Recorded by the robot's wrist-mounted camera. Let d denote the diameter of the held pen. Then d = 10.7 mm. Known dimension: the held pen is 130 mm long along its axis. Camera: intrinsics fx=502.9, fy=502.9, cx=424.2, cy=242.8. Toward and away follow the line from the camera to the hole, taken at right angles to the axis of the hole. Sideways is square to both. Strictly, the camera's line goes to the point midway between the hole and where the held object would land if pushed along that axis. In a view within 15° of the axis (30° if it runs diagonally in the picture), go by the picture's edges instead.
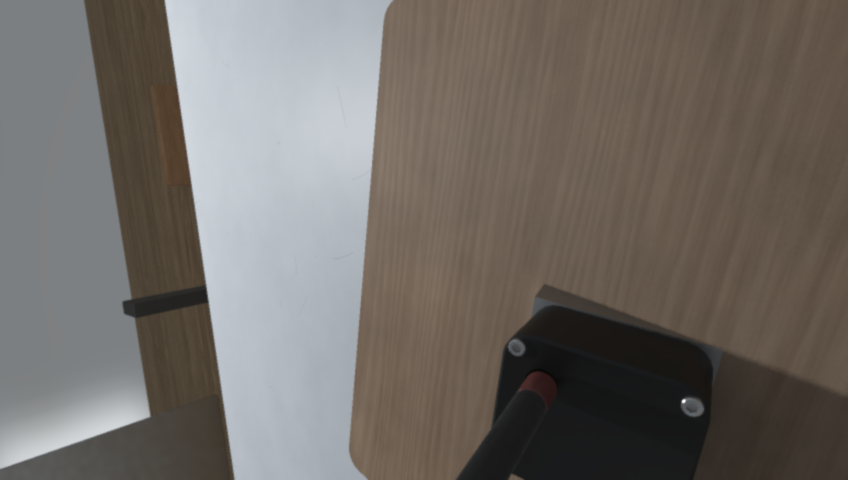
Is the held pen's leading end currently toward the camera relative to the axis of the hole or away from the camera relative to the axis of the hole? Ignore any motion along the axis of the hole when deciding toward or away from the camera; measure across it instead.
Toward
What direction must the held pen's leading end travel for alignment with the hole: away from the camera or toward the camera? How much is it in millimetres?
Away, 2.0 mm
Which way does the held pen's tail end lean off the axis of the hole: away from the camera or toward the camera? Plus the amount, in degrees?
Away, 2°
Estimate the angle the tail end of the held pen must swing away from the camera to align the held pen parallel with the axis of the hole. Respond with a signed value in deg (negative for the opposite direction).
-2
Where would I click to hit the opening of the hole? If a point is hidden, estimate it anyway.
(541, 385)
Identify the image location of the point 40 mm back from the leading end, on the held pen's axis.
(496, 457)
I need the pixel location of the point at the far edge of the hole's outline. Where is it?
(532, 396)
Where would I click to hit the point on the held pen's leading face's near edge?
(548, 376)
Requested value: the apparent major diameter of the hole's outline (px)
36 px
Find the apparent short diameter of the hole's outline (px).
29 px
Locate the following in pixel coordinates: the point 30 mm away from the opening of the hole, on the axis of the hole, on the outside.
(508, 430)
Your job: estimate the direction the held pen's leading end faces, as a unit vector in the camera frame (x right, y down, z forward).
[0.50, -0.25, 0.83]
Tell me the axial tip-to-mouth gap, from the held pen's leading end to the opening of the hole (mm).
2.7 mm
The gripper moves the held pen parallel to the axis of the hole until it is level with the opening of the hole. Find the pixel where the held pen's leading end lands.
(544, 381)
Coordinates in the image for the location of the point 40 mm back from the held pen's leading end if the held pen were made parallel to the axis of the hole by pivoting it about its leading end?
(495, 450)
